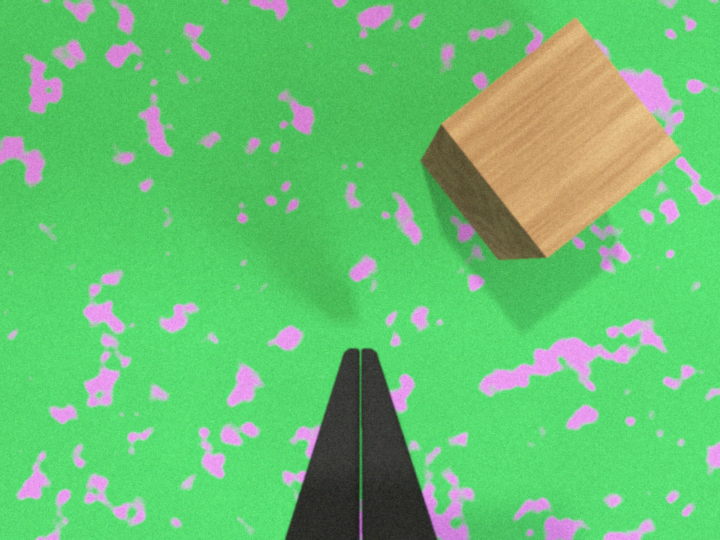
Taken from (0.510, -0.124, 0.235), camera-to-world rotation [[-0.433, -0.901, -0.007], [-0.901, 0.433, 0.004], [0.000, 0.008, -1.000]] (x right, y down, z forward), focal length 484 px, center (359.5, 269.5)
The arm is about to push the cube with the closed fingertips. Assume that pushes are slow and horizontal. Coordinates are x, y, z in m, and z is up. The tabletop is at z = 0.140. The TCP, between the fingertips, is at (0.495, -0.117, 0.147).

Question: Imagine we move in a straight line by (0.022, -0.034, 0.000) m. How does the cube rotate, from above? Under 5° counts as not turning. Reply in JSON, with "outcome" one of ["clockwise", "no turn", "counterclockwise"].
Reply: {"outcome": "clockwise"}

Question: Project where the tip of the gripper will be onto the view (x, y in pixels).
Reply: (476, 165)

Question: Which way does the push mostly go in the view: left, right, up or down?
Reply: up

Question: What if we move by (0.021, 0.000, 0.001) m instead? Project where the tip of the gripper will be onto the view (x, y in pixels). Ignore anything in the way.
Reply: (310, 253)

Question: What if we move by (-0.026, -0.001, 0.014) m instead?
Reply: (440, 526)

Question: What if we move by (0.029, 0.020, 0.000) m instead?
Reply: (194, 259)

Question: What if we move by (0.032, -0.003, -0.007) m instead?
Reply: (301, 197)

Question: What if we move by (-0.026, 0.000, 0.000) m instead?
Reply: (422, 485)
